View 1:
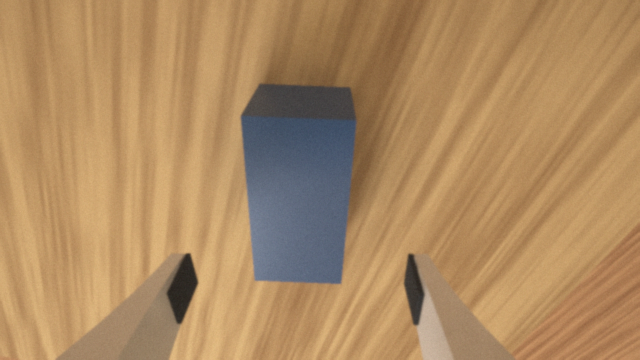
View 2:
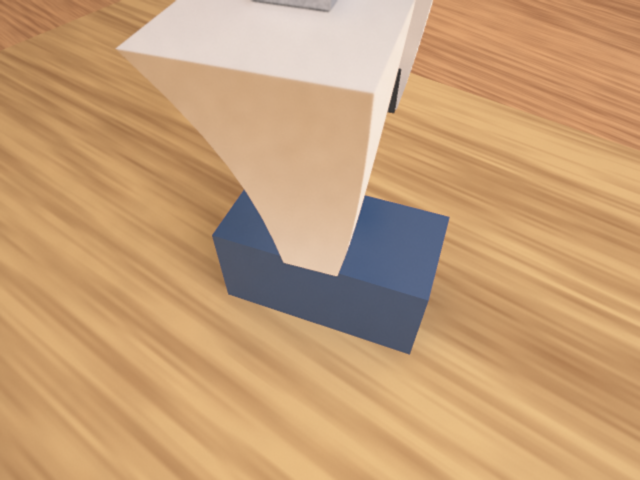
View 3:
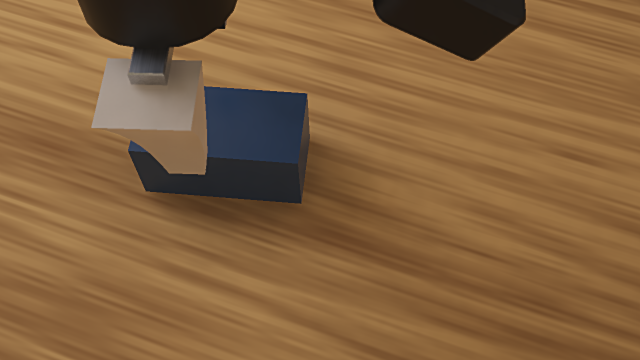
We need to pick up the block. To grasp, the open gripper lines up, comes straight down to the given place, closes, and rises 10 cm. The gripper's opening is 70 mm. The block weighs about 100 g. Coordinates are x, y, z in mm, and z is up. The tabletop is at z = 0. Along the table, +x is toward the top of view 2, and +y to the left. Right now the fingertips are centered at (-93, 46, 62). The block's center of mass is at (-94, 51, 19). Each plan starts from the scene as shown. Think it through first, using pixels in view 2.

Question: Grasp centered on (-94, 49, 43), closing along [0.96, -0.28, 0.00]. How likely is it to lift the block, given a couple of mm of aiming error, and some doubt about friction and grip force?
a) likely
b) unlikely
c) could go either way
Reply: Open fingertips: (309, 297) and (361, 154)
Their height above the table: 43 mm
Way in: clear.
Between the pads: nothing. They close 6 mm short of it.
Answer: b

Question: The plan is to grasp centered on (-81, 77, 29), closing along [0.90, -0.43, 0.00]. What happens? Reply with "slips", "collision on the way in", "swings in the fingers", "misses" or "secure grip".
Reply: Open fingertips: (214, 283) and (305, 164)
Their height above the table: 29 mm
Way in: clear.
The fingers overlap it by 8 mm from their tips.
Width at the pads: 38 mm
Once gripped, the pads press on it head-on.
Weight: about 100 g
Center of mass: (331, 258), 29 mm horizontally from the middle of where it's gripped
The pads can hold that.
Answer: secure grip

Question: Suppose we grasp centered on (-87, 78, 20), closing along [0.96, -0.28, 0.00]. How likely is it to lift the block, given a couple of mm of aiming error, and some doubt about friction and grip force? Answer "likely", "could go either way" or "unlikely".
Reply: Open fingertips: (228, 318) and (292, 186)
Their height above the table: 20 mm
Way in: clear.
The fingers overlap it by 18 mm from their tips.
Width at the pads: 38 mm
Once gripped, the pads press on it head-on.
Weight: about 100 g
Center of mass: (331, 258), 28 mm horizontally from the middle of where it's gripped
The pads can hold that.
Answer: likely

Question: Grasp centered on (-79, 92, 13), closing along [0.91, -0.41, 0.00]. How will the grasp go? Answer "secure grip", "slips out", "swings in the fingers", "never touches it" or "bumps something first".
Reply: Open fingertips: (185, 304) and (272, 187)
Their height above the table: 13 mm
Way in: clear.
The fingers overlap it by 25 mm from their tips.
Width at the pads: 38 mm
Once gripped, the pads press on it about 15° from head-on.
Weight: about 100 g
Center of mass: (331, 258), 38 mm horizontally from the middle of where it's gripped
The pads can hold that.
Answer: secure grip

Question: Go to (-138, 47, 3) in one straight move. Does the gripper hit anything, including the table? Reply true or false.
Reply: Path of the gripper's tip: (351, 171) to (344, 385)
Height above the table: 62 mm to 3 mm
After 33 mm, a finger hits the block at (388, 202).
Answer: true

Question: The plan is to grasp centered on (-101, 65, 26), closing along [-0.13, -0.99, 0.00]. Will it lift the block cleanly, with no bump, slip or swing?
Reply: Open fingertips: (201, 253) and (390, 273)
Their height above the table: 26 mm
Way in: a finger hits the block at (394, 269).
Answer: No
